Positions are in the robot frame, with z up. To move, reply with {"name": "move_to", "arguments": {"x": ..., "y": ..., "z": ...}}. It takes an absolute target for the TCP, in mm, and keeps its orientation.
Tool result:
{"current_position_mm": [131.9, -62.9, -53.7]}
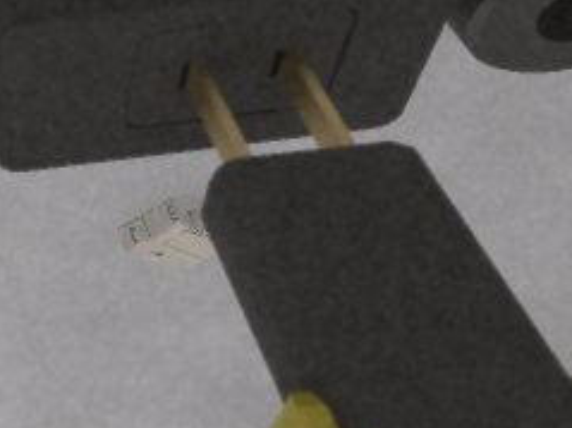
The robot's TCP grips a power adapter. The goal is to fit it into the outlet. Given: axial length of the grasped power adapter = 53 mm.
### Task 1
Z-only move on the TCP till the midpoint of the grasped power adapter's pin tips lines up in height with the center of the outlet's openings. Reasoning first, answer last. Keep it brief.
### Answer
Now at [131.9, -62.9, -53.7]
Move by [0.0, 0.0, -0.2]
x: 131.9 + 0.0 = 131.9
y: -62.9 + 0.0 = -62.9
z: -53.7 - 0.2 = -53.9
=> {"name": "move_to", "arguments": {"x": 131.9, "y": -62.9, "z": -53.9}}
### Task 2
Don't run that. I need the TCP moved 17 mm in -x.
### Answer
{"name": "move_to", "arguments": {"x": 114.9, "y": -62.9, "z": -53.7}}
